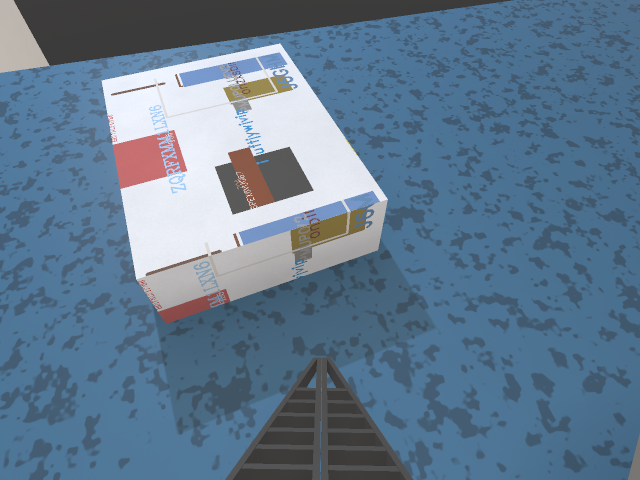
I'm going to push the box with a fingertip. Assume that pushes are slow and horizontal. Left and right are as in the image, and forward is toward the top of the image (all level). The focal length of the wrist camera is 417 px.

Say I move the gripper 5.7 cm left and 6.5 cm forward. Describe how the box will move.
It slides, and turns clockwise by about 15° (seen from above).
